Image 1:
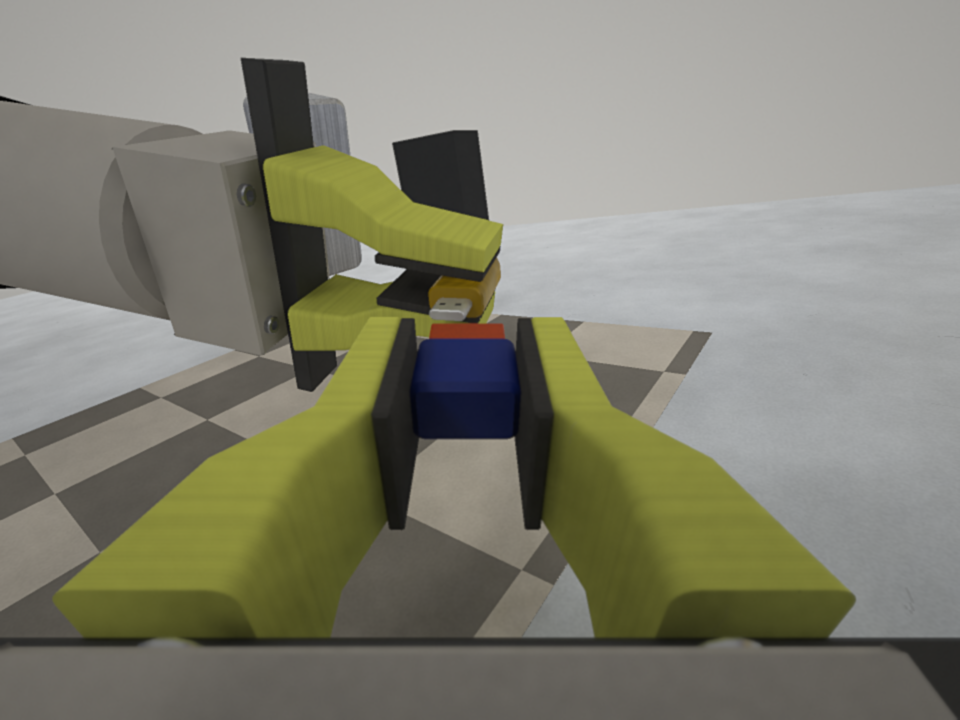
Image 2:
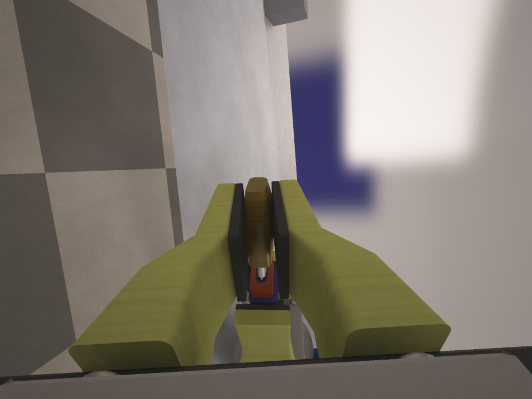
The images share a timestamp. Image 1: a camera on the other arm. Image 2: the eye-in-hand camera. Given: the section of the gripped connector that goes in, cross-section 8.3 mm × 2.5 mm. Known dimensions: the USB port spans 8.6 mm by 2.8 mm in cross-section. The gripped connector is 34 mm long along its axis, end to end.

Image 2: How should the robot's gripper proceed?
Swing the gripped connector's rear end 3 deg to the left and 14 deg nearer to the camera, pivoting on its tip. Twist it 4 deg anticlockwise, as seen from its rear end. Move the gripped connector 0.5 mm to the left and 4.9 mm further from the camera. Then guide it straight in.
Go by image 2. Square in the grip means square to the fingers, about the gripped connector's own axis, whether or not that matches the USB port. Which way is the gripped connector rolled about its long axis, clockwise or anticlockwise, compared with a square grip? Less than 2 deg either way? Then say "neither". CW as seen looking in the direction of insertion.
clockwise
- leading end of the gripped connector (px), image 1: (446,315)
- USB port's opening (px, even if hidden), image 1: (467,342)
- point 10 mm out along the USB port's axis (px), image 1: (468,320)
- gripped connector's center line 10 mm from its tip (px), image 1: (458,297)
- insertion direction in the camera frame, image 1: [0.00, 0.53, -0.85]
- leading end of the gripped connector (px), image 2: (262,269)
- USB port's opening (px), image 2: (261,271)
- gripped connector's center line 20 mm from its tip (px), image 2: (259,223)
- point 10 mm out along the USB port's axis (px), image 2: (259,257)
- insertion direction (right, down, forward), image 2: [0.07, 0.71, 0.70]
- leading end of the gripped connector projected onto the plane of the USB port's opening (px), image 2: (264,282)
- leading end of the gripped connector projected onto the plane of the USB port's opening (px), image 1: (443,336)
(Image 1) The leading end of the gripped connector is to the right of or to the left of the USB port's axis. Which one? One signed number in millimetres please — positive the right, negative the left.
-4.9
